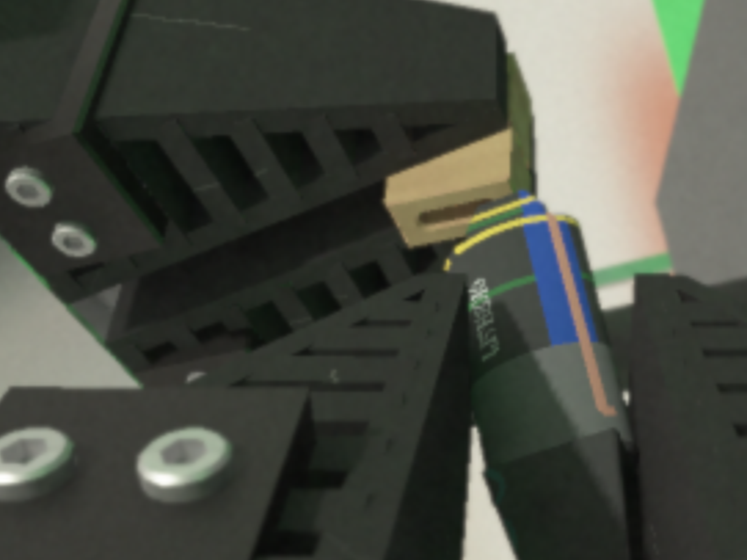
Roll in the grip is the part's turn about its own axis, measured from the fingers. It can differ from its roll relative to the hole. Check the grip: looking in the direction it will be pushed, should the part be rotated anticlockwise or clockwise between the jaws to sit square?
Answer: It should be rotated clockwise between the jaws.

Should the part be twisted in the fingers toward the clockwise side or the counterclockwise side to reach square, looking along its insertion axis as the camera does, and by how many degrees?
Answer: the clockwise side, 17 degrees

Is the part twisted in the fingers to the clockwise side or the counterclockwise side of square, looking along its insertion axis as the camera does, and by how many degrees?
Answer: the counterclockwise side, 17 degrees

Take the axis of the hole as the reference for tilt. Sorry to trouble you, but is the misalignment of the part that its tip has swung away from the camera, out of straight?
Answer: Yes

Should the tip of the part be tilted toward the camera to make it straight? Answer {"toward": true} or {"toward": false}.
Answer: {"toward": true}

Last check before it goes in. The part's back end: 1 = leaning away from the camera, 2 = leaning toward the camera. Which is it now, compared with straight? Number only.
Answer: 2

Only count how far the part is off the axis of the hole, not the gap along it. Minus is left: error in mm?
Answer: 4.9 mm

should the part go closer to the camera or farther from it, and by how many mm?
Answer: farther from the camera, 5.7 mm

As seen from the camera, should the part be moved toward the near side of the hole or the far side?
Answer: far

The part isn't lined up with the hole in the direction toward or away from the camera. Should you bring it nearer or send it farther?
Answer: Farther

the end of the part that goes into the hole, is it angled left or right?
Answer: left

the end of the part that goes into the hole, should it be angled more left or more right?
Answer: right

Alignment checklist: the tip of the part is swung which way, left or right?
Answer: left
